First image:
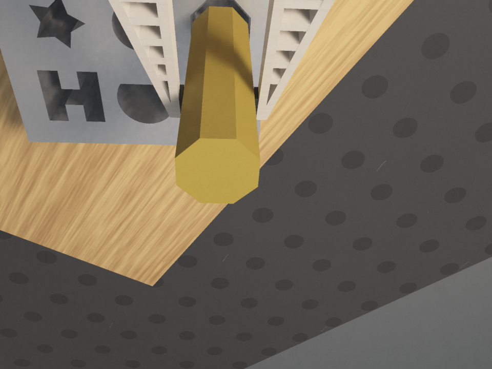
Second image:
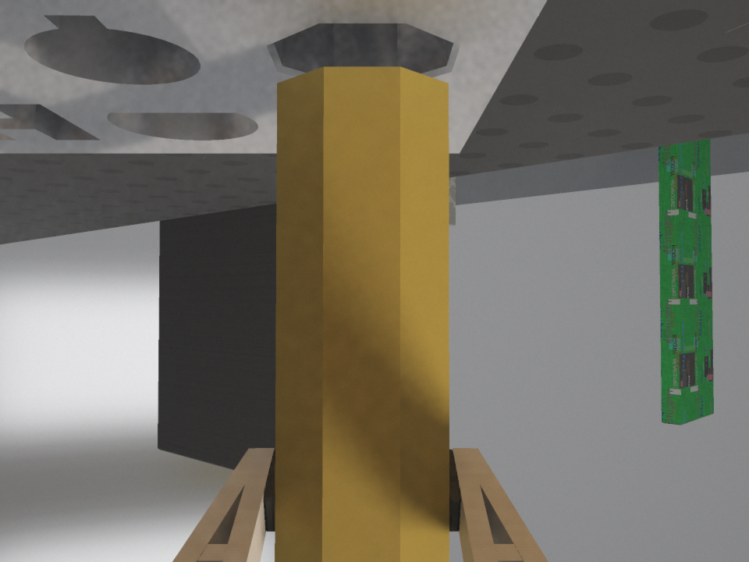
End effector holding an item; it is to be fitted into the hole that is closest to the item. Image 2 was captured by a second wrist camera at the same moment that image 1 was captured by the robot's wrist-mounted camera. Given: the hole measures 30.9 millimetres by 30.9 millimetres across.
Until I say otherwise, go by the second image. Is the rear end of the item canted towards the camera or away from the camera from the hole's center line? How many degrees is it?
0°
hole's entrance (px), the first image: [220, 28]
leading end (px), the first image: [220, 33]
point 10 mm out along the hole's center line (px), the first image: [220, 36]
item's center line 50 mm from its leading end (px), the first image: [219, 78]
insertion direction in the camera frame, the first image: [-0.03, -0.65, 0.76]
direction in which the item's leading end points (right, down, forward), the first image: [-0.03, -0.65, 0.75]
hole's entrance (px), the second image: [364, 59]
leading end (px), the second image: [363, 93]
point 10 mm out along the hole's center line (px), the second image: [364, 114]
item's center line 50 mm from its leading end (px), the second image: [363, 373]
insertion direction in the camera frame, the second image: [0.00, -1.00, 0.03]
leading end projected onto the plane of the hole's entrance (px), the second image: [363, 59]
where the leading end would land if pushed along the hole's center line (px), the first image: [220, 29]

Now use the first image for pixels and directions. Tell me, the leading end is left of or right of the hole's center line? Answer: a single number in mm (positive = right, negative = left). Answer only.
-0.1
